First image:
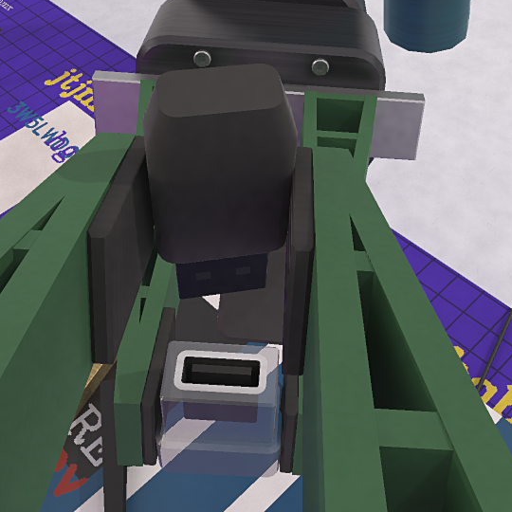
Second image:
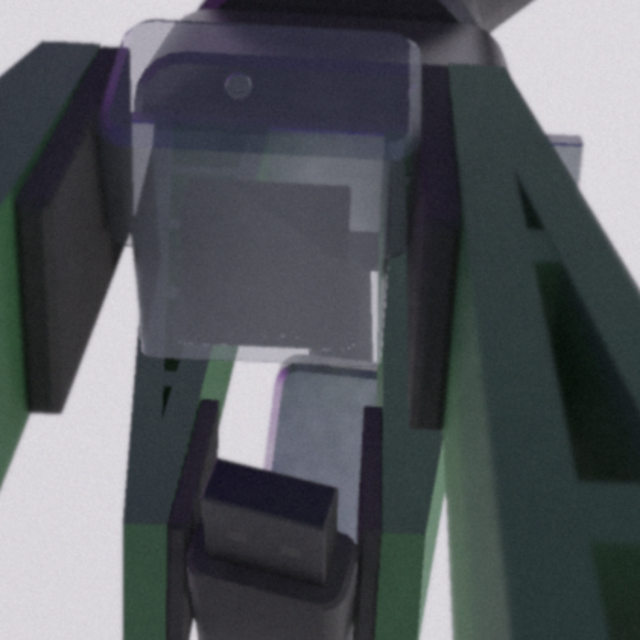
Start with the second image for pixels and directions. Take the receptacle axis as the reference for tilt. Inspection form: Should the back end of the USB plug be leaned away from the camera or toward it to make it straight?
The back end should be leaned 5.6° toward the camera.
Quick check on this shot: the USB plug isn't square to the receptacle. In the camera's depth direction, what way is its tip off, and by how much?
Toward the camera, 5.6°
